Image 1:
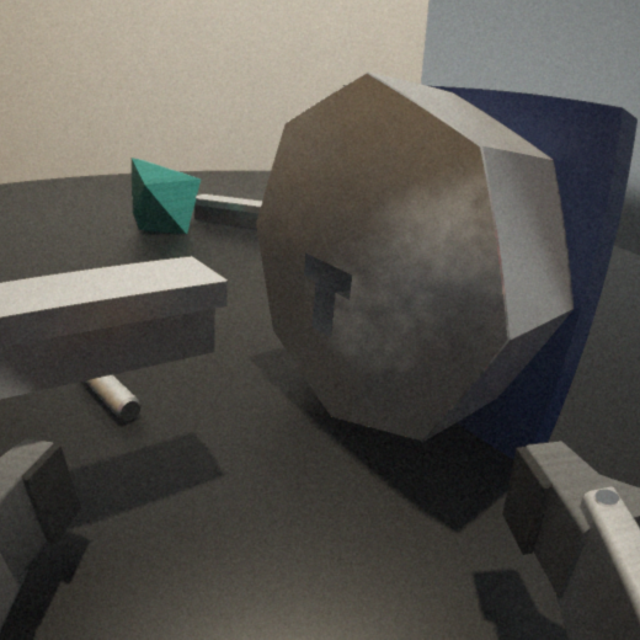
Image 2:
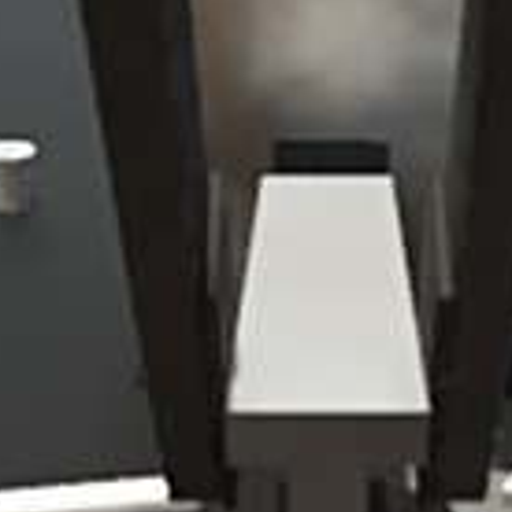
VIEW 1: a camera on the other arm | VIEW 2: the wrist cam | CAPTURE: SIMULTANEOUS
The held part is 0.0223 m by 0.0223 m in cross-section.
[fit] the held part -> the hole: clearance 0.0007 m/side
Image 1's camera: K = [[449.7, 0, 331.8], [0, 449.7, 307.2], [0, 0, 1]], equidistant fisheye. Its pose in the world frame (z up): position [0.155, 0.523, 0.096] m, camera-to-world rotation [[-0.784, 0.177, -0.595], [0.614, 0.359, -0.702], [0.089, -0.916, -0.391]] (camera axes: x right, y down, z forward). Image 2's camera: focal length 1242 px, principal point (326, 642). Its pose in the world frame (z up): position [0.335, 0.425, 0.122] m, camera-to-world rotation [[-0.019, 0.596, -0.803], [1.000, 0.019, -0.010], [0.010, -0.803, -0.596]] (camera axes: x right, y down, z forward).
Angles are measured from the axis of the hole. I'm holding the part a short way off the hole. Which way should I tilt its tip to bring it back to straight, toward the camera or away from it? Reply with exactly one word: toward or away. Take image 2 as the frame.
toward

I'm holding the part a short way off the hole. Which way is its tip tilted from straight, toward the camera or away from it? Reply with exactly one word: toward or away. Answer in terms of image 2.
away

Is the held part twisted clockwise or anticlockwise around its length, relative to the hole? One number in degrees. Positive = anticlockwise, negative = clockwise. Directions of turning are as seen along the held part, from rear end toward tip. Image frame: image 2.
1

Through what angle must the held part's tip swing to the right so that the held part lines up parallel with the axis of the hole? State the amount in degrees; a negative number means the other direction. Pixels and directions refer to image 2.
1

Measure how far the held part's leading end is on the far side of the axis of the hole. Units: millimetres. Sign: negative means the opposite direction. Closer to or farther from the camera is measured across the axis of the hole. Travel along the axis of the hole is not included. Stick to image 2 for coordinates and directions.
-4.6

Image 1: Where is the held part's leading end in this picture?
(207, 307)

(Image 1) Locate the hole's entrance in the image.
(324, 298)

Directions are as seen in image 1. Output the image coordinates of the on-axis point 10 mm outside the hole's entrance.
(298, 304)

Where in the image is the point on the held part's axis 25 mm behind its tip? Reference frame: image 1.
(117, 323)

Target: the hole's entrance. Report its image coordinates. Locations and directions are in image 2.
(330, 199)

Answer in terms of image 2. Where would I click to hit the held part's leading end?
(326, 240)

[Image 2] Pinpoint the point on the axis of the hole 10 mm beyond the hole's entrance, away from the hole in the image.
(329, 214)

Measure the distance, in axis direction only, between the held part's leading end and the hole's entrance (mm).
39.6

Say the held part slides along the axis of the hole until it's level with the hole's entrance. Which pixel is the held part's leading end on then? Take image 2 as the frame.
(330, 176)

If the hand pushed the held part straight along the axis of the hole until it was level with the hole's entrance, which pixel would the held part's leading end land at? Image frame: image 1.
(325, 285)

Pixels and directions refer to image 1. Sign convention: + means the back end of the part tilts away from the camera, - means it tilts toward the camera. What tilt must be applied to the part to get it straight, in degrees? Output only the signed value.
+2

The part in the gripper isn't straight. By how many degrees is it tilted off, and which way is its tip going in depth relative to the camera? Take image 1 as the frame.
2°, tip away from the camera
